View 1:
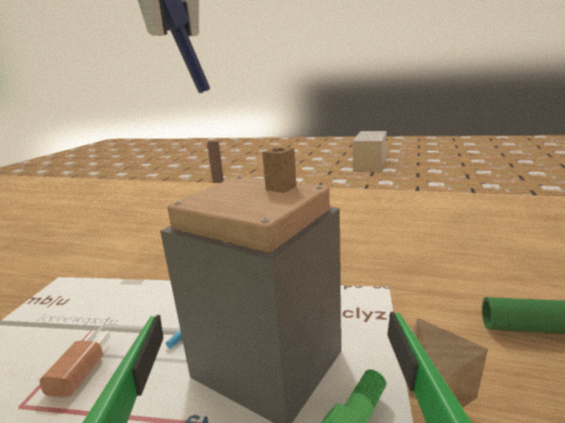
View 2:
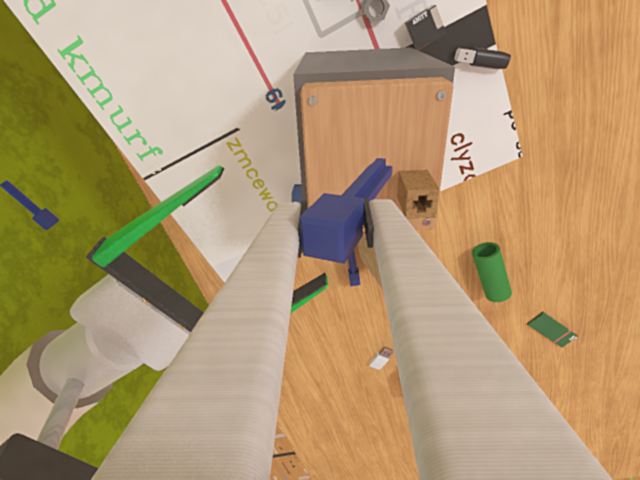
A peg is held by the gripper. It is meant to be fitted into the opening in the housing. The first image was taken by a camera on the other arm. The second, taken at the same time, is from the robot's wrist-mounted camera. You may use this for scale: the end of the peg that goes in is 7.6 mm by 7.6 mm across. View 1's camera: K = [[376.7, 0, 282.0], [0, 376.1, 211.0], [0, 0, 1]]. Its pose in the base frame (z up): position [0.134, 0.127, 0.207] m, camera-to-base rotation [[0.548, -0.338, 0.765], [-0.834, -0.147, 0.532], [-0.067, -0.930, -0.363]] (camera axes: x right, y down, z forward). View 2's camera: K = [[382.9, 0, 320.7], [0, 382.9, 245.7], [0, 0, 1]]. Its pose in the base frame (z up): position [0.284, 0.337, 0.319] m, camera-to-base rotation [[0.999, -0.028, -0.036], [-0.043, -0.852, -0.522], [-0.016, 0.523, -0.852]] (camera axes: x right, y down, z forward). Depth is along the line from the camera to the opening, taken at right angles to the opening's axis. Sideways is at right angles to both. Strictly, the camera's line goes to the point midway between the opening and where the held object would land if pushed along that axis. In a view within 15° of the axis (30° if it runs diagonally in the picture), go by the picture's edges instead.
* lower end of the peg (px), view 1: (204, 90)
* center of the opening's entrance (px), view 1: (278, 149)
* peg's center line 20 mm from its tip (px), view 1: (189, 56)
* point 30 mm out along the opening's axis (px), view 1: (274, 99)
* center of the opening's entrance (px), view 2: (422, 204)
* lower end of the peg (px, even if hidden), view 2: (381, 168)
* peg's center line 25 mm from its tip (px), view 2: (357, 197)
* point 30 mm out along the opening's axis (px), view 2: (438, 237)
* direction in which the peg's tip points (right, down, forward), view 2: [0.39, -0.48, 0.78]
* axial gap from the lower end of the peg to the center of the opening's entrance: 38.1 mm
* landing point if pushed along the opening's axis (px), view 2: (370, 136)
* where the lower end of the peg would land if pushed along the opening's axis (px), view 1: (213, 155)
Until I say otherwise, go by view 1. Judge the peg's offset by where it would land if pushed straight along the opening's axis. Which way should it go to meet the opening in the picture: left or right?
Right
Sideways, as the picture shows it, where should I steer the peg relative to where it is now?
Further right
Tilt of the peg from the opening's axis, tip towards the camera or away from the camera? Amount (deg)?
17° away
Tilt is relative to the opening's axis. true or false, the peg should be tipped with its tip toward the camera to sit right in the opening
true
